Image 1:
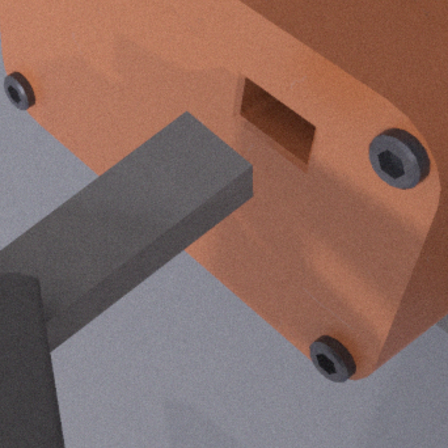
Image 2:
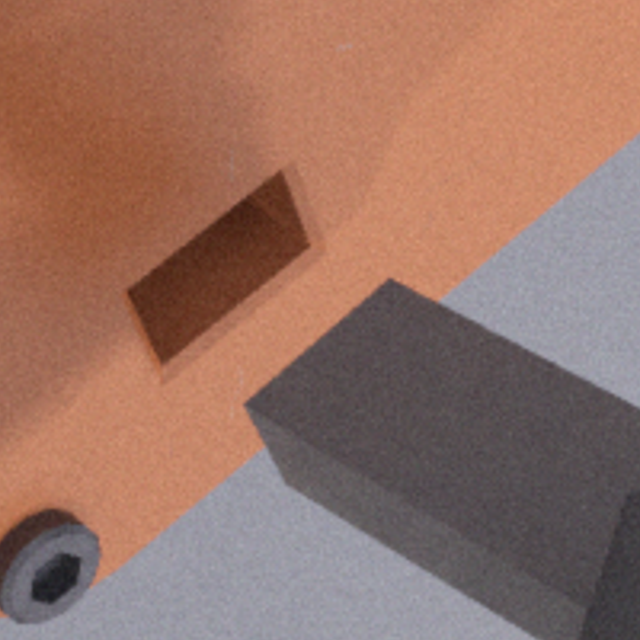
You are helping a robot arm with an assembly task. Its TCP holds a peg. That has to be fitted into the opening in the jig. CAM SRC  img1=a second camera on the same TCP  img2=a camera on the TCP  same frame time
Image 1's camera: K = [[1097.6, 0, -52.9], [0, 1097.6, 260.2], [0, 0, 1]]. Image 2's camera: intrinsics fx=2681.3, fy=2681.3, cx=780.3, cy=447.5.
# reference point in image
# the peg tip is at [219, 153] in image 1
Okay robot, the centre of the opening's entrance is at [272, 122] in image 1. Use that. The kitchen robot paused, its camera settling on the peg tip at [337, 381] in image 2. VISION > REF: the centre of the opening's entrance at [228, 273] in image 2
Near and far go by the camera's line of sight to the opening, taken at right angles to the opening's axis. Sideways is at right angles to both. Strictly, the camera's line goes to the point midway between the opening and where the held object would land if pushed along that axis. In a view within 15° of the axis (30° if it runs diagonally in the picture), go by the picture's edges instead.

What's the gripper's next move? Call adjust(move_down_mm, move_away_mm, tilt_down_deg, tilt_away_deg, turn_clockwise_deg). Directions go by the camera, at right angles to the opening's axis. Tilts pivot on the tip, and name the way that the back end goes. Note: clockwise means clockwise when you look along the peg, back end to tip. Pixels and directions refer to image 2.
adjust(-1.1, -1.4, 5, 9, 0)
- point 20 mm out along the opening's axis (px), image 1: [148, 205]
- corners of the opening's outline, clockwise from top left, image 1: [241, 77], [312, 128], [303, 167], [236, 117]
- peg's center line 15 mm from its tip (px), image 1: [120, 228]
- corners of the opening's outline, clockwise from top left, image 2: [132, 295], [288, 172], [317, 252], [168, 372]
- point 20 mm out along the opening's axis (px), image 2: [468, 452]
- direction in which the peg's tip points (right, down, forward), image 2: [-0.72, -0.37, 0.59]
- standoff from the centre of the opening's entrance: 9.4 mm
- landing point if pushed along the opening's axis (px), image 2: [229, 299]
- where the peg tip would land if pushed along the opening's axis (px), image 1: [277, 114]
